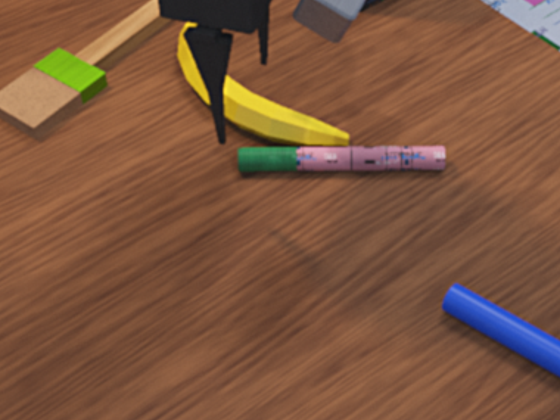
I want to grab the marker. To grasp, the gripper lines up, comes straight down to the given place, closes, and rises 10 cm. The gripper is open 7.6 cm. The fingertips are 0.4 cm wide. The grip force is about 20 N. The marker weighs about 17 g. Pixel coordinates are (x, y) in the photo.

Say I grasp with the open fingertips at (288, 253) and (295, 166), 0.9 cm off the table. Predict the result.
A finger hits the marker on the way in.
